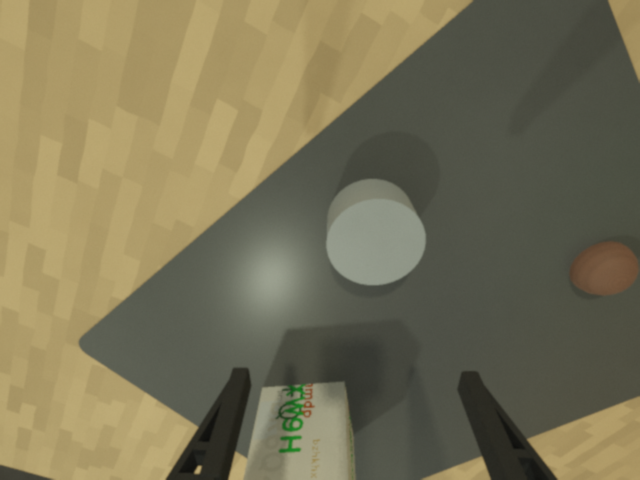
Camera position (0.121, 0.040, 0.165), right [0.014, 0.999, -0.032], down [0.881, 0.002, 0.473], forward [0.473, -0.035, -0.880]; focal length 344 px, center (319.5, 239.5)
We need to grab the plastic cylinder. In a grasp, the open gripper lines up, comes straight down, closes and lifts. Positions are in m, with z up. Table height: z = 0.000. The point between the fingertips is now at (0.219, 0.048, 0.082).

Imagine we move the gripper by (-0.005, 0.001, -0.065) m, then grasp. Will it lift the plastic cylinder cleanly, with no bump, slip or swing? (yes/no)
no
